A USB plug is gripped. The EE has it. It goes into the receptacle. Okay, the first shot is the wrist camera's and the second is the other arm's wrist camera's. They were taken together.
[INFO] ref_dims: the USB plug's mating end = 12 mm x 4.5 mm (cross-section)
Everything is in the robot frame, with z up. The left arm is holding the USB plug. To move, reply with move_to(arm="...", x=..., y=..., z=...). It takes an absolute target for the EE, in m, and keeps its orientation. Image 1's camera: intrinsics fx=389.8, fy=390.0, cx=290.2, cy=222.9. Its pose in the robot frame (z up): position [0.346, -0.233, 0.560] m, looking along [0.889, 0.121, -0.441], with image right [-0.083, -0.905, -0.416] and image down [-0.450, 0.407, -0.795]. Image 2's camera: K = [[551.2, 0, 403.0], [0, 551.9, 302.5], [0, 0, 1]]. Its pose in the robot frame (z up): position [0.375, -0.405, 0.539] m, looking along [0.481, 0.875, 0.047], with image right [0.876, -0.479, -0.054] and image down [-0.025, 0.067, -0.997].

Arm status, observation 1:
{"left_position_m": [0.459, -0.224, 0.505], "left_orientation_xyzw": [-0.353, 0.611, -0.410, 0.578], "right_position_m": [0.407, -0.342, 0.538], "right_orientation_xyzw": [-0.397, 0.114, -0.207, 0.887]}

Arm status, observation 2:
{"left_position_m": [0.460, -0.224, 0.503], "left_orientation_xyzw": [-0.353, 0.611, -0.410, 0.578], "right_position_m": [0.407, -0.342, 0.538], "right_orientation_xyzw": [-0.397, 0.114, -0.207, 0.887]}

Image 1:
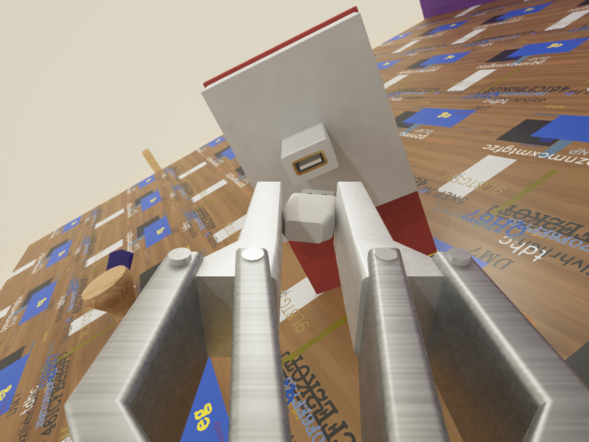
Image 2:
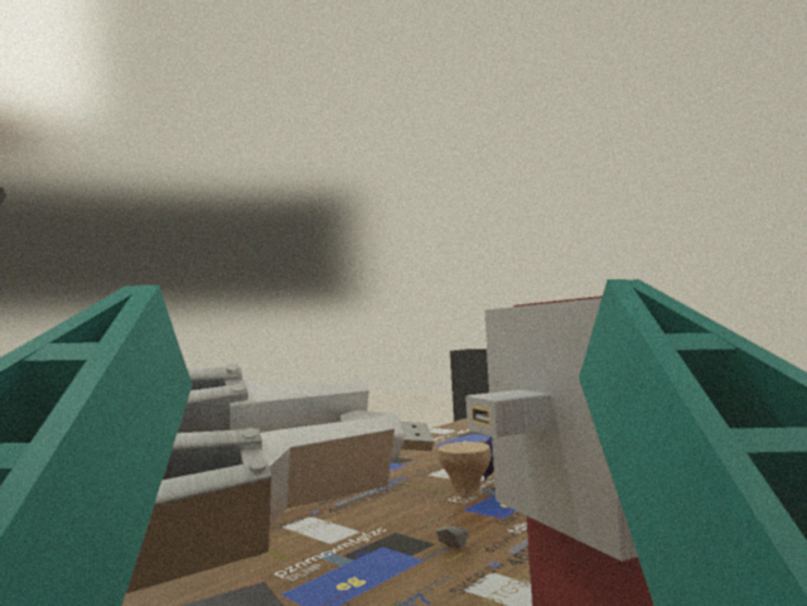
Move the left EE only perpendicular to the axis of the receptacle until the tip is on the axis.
move_to(arm="left", x=0.460, y=-0.224, z=0.508)
